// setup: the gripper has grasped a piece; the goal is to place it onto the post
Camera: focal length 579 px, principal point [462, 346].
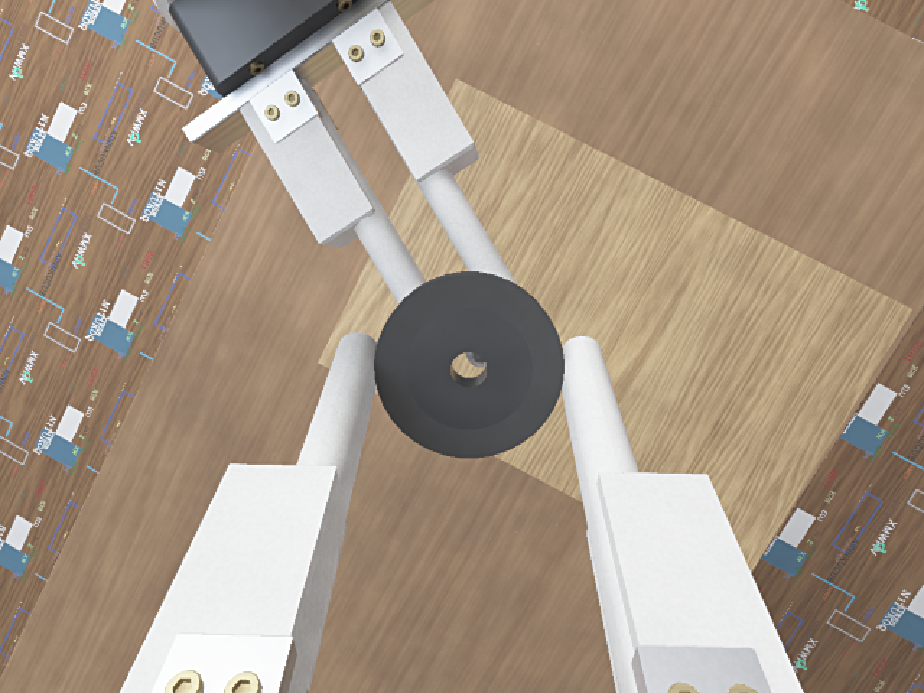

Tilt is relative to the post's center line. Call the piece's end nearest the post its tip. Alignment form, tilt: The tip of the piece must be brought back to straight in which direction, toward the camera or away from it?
The tip must be brought back 2.7° toward the camera.
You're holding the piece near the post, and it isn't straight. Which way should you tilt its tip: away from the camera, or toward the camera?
toward
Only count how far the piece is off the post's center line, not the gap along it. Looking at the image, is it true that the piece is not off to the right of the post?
Yes
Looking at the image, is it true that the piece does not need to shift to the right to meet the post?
No
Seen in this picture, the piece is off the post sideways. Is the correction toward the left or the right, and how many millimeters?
Toward the right, 3 mm
